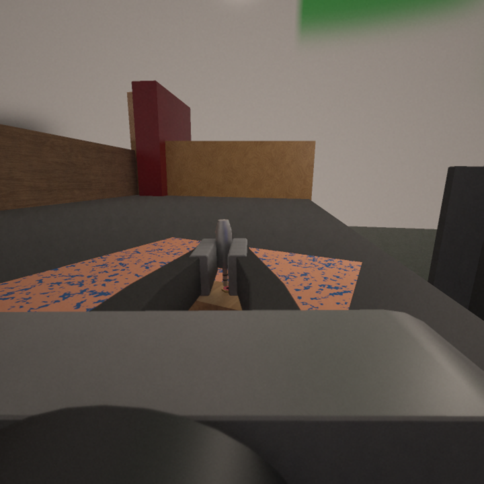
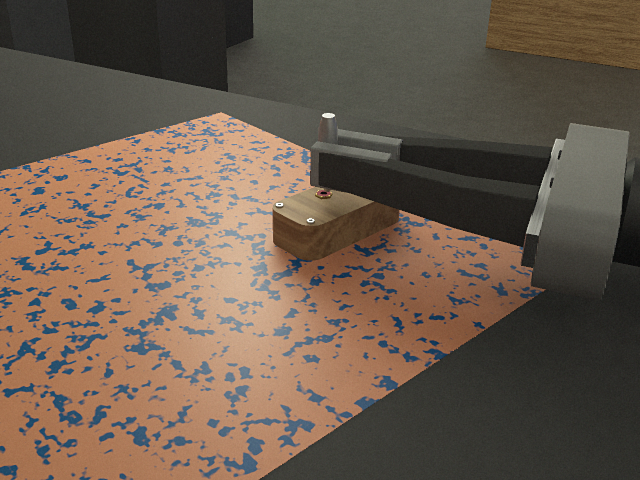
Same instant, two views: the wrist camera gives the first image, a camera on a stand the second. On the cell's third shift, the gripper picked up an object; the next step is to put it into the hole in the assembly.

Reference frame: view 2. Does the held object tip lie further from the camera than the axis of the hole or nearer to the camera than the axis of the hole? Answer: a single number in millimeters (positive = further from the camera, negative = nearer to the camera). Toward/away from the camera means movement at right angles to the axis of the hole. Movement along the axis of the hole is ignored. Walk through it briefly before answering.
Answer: View 2: leading end at [327, 191], hole at [323, 193]
View 1: leading end at [225, 285], hole at [228, 288]
Let g be the gap along the axis, d the offset away from view 2's camera, and s the offset to the right in view 2
s ≈ 1.9 mm
In view 2 it looks 1.2 mm out along the axis: 0.9 g + 0.43 d = 1.2
In view 1 it looks -2.3 mm across the axis (right is positive): 0.96 d + 0.29 s = -2.3
Solving: g = 2.8 mm, d = -3.0 mm
=> -3.0

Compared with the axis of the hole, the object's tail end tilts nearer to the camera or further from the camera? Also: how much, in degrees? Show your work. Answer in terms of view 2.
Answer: Leading end at [327, 191]
30 mm back along its center line: [328, 141]
If it were straight, that would be at [328, 141]
The difference has a component of 0.6 px nearer to the camera
At about 0.69 px/mm, that's 0.6 / 0.69 = 0.9 mm
Its tail end leans asin(0.9 / 30) = 2° that way, so its leading end points further from the camera
=> Nearer, 2°

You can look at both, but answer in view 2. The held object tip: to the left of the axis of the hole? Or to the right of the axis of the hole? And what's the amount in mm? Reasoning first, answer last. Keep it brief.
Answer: Leading end at [327, 191], hole at [323, 193]
Gap along the axis ≈ 2.7 mm
Pushed straight in, it lands at [327, 195]
Its miss has a component of 3.4 px to the right
Scale that way ≈ 1.77 px/mm
Offset = 3.4 / 1.77 = 1.9 mm
=> Right, 1.9 mm
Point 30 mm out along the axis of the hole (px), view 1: [229, 246]
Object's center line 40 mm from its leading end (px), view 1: [223, 227]
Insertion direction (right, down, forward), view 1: [-0.02, 0.97, 0.24]
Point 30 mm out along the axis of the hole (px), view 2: [325, 143]
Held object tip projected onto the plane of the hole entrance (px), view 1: [225, 289]
